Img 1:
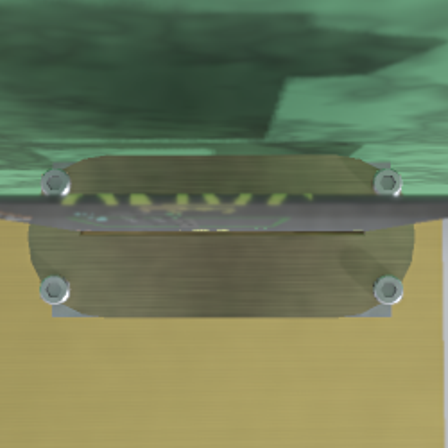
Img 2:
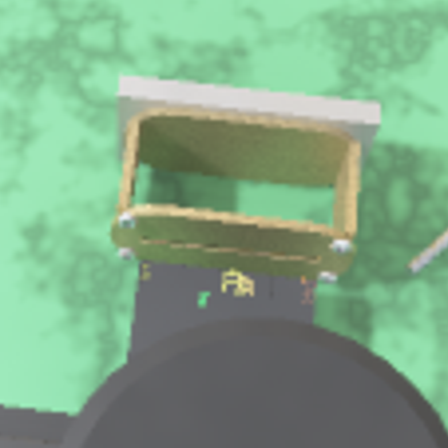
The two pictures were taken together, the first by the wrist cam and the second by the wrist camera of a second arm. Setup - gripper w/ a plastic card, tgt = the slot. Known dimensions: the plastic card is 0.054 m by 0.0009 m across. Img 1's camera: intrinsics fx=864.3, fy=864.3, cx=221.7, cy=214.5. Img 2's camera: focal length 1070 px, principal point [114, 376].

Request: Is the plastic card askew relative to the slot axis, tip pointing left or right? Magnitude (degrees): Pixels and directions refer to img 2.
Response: 0°

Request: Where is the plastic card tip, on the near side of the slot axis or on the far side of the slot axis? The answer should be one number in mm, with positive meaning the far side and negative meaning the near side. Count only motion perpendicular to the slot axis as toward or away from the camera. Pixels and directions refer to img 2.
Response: 0.0
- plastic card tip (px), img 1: [222, 228]
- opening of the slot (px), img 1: [222, 229]
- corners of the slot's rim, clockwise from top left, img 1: [84, 225], [359, 225], [359, 233], [84, 233]
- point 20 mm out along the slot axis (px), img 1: [222, 226]
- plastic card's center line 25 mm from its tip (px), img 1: [222, 223]
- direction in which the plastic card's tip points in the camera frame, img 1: [0.00, 0.04, 1.00]
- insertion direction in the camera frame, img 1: [0.00, 0.04, 1.00]
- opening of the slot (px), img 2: [229, 250]
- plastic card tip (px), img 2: [227, 270]
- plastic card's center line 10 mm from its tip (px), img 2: [224, 300]
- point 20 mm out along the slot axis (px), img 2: [223, 309]
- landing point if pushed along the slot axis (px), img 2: [230, 250]
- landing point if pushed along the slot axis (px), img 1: [222, 229]
